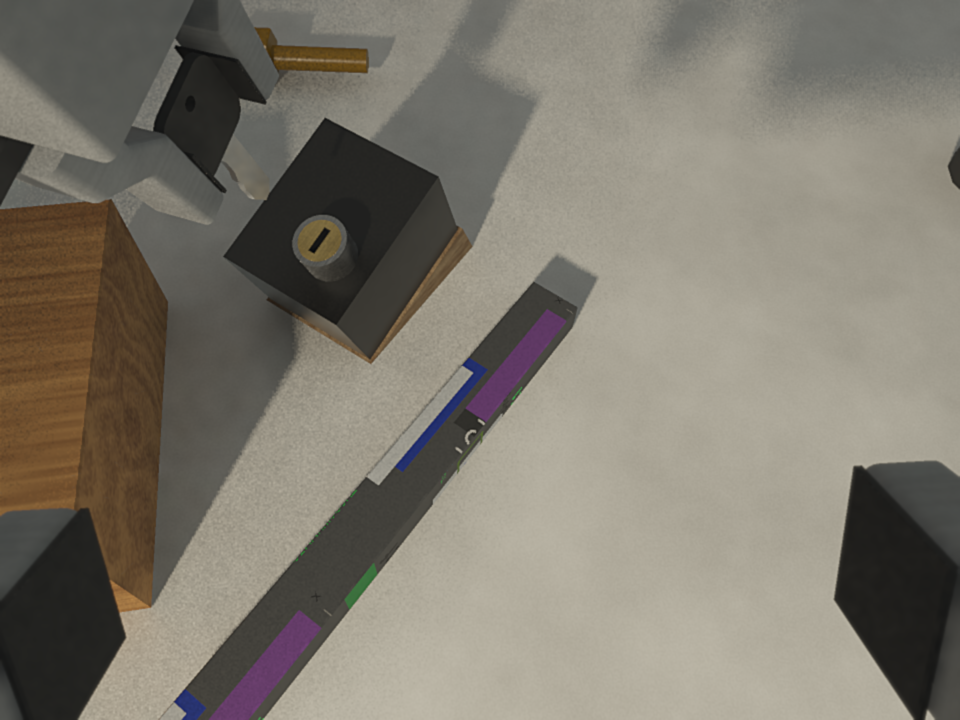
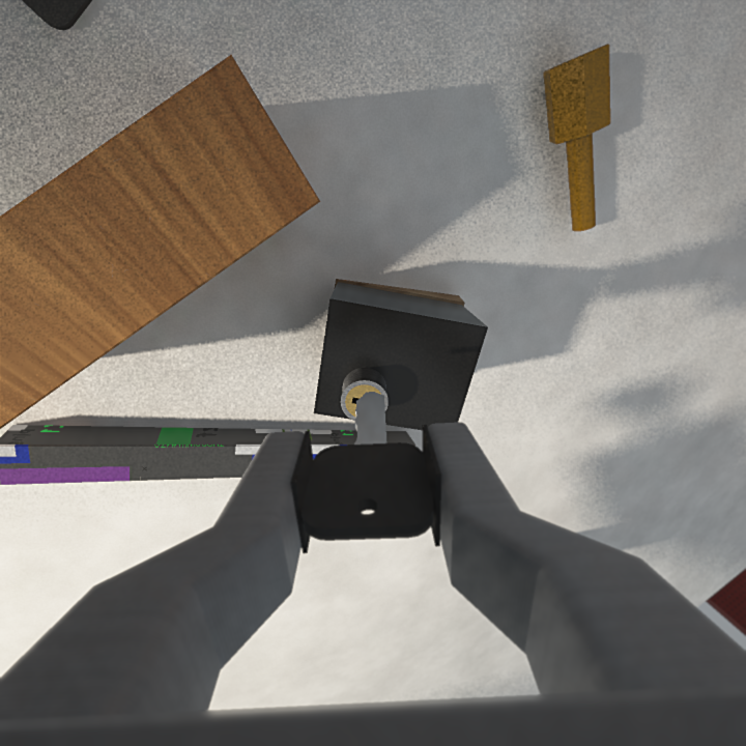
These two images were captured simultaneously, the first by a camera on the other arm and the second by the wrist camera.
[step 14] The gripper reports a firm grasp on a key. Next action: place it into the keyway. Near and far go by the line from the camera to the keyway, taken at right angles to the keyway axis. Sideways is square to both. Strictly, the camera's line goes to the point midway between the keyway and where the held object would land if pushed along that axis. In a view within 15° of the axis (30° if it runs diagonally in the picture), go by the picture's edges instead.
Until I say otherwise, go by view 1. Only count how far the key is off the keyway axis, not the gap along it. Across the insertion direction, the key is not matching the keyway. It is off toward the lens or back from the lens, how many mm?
Back from the lens, 12.3 mm.

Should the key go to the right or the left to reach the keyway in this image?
The right

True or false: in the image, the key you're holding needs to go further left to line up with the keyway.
False

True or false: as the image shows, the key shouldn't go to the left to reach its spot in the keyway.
True

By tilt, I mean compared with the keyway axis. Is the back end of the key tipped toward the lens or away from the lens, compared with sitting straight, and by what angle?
Toward the lens, 2°

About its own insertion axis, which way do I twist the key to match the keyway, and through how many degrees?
Clockwise, through 14 degrees.
